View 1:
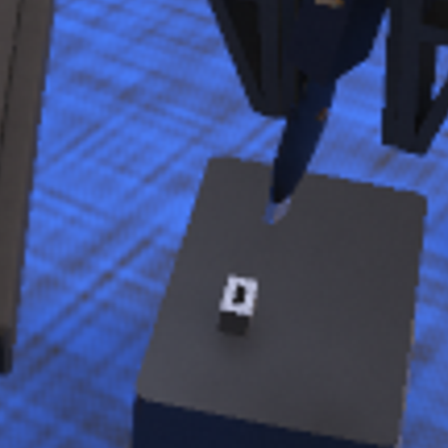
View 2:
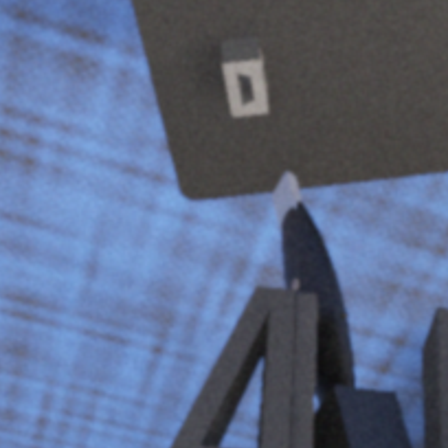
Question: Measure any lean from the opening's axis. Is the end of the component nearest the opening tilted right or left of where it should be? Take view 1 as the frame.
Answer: left
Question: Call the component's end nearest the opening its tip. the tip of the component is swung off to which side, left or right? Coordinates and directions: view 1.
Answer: left
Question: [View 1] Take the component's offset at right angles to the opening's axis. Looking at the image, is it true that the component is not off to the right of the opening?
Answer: No
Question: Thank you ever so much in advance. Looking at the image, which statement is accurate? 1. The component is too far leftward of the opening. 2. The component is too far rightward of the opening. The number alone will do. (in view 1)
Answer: 2
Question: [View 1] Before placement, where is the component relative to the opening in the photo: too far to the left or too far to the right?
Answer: It's too far to the right.
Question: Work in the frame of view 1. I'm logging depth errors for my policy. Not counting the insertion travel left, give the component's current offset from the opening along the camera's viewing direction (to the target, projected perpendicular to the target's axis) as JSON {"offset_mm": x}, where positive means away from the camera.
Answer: {"offset_mm": -1.4}
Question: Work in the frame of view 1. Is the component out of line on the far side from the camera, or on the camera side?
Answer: On the camera side, 1.4 mm.
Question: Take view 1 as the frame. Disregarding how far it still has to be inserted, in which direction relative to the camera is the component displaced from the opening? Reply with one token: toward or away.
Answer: toward
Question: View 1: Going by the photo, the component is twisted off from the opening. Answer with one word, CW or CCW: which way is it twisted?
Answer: CW
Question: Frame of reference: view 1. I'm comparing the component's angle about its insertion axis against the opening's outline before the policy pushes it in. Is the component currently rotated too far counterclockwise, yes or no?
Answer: No.
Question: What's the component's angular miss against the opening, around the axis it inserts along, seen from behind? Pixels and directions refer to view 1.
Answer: 31 degrees clockwise
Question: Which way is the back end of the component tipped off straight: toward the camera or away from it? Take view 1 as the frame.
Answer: The back end is tipped toward the camera.
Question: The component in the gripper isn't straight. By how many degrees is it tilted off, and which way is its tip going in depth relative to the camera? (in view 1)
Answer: 8°, tip away from the camera
